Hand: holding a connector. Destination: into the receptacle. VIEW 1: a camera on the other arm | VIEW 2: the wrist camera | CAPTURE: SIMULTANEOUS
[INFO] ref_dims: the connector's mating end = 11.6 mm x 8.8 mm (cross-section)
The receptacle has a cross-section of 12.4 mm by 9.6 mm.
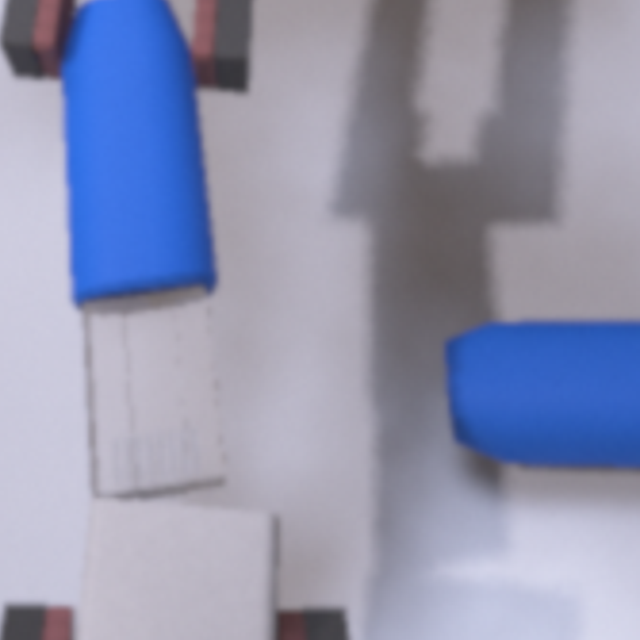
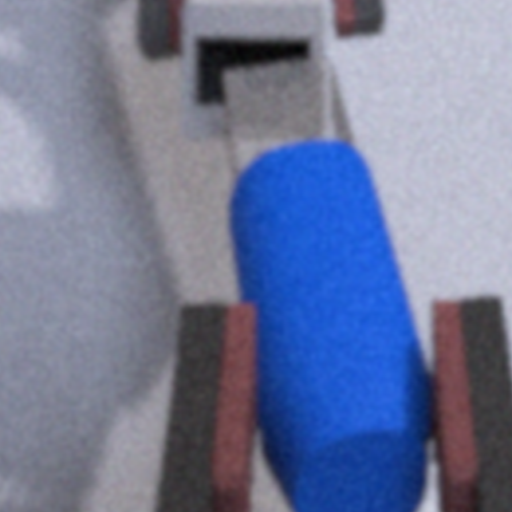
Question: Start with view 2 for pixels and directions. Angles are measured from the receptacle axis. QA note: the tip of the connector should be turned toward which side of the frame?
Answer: Right

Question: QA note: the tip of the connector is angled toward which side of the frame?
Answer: Left

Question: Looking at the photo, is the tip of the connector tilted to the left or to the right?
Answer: To the left.

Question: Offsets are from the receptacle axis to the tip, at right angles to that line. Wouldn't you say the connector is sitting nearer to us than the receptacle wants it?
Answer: No

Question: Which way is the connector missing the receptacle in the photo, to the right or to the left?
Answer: It's missing it to the right.

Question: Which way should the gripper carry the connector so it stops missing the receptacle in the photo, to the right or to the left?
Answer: It should carry it to the left.

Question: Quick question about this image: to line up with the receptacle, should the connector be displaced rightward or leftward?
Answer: It should be displaced leftward.
